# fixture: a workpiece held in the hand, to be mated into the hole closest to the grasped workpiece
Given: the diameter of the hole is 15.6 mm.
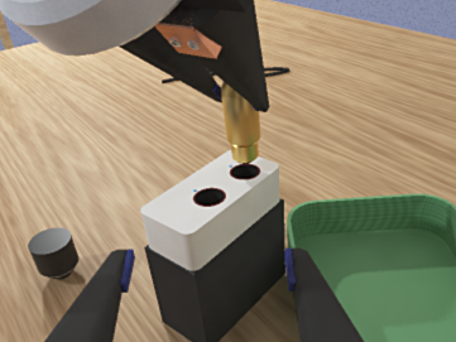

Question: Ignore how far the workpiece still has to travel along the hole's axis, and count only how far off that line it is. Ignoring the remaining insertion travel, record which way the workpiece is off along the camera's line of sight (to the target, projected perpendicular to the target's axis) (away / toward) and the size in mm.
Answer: Away, 4.4 mm
